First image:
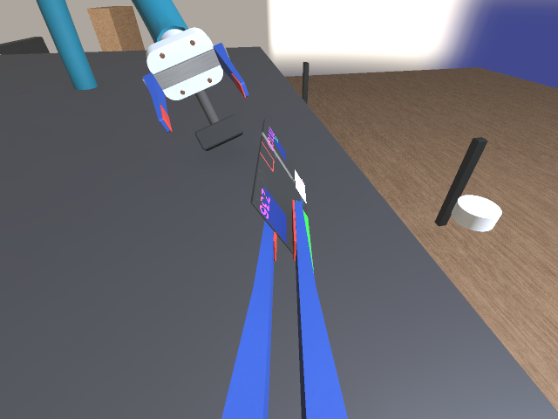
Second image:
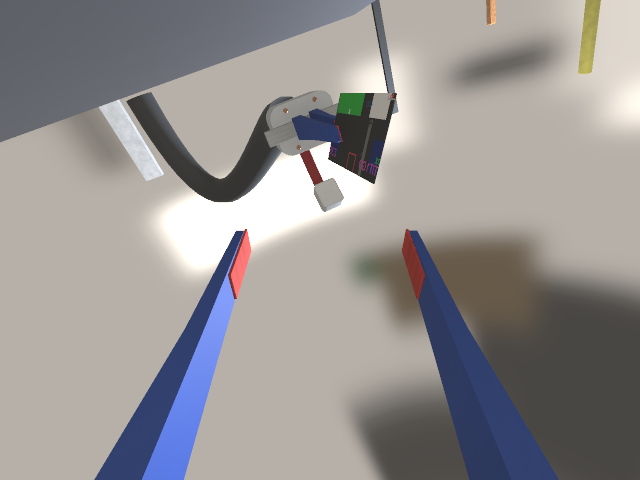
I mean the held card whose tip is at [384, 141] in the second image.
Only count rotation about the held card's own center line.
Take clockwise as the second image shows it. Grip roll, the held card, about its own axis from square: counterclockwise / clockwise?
clockwise
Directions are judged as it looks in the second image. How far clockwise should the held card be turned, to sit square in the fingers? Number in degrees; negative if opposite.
-29.7
